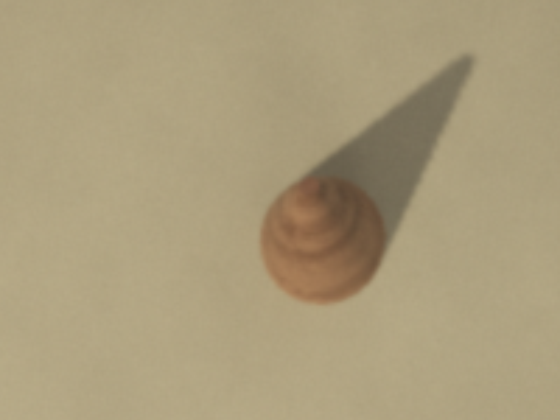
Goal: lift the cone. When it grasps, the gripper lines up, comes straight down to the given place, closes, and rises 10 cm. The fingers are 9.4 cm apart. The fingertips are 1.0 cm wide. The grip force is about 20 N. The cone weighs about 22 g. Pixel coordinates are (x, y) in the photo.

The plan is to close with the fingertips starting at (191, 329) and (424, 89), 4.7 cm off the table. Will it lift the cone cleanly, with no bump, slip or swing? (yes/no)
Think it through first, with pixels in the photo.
Way in: clear.
The fingers overlap it by 2.2 cm from their tips.
Width at the pads: 1.6 cm
Once gripped, the pads press on it about 15° from head-on.
Weight: about 22 g
Center of mass: (319, 225), 0.1 cm horizontally from the middle of where it's gripped
The pads can hold that.
Answer: yes
